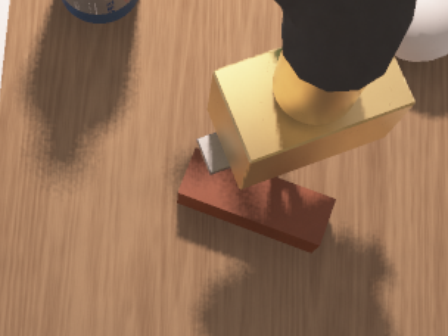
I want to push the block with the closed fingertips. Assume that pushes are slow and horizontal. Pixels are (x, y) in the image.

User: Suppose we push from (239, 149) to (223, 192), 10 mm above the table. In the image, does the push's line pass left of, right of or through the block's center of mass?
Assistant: Left of it

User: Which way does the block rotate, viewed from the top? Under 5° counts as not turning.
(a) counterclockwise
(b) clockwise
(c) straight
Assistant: a
